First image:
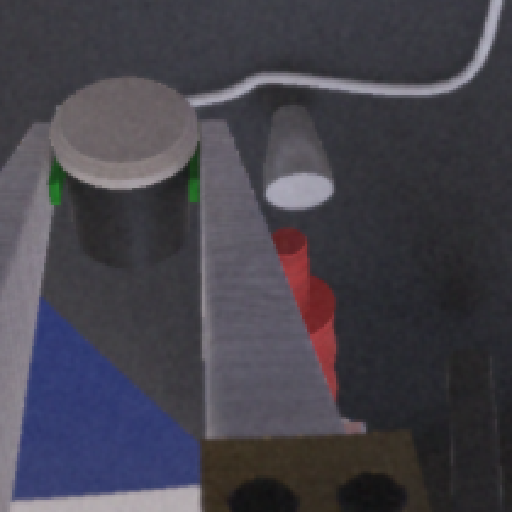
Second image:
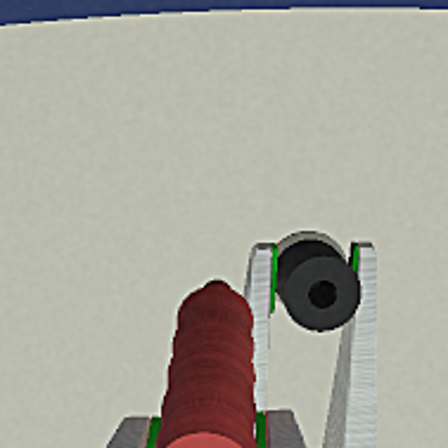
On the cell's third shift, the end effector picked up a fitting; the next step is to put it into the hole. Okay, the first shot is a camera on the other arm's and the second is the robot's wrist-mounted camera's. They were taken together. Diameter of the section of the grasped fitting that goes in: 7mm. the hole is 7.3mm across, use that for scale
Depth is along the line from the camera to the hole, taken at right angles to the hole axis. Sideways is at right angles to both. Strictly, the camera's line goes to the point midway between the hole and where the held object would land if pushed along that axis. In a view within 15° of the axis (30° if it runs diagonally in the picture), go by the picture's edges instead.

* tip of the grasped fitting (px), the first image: (287, 241)
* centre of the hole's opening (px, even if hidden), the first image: (131, 223)
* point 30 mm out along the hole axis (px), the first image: (140, 326)
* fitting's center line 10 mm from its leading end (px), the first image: (290, 278)
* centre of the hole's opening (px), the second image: (323, 294)
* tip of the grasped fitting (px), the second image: (217, 293)
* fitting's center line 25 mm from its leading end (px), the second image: (214, 335)
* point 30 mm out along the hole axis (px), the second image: (350, 333)
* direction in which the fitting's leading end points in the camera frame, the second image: [-0.03, -0.44, 0.90]
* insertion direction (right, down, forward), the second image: [-0.15, -0.38, 0.91]
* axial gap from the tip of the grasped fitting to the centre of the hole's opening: 10.1 mm
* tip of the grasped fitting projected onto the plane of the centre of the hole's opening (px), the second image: (213, 281)
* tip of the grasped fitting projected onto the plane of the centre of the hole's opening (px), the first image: (290, 203)

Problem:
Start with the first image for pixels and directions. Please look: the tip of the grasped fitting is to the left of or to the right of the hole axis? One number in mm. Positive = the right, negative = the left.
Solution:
26.8

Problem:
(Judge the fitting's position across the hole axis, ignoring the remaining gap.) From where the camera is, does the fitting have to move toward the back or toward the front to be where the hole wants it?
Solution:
front

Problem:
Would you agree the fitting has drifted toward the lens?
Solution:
No
